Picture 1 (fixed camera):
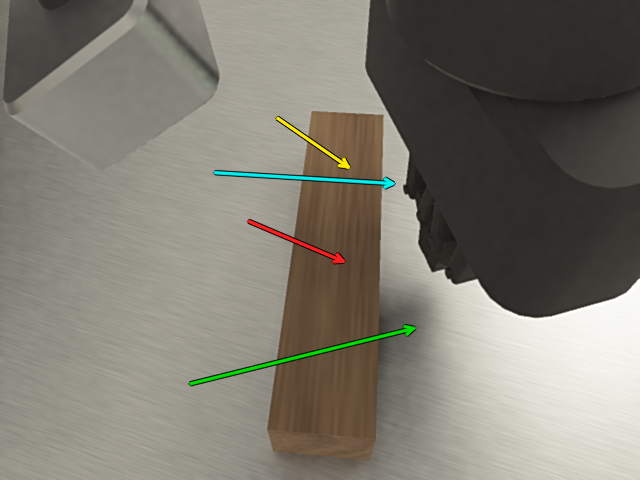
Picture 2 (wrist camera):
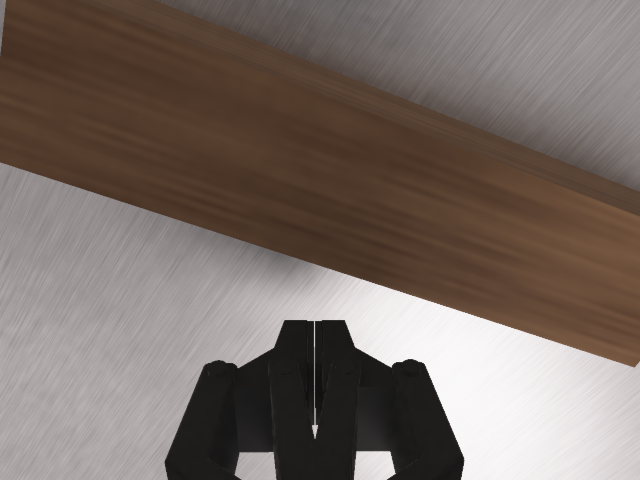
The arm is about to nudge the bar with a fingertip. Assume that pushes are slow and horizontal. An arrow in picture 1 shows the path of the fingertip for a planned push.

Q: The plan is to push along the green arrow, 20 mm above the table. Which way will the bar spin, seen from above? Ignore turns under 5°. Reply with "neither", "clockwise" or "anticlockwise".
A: anticlockwise
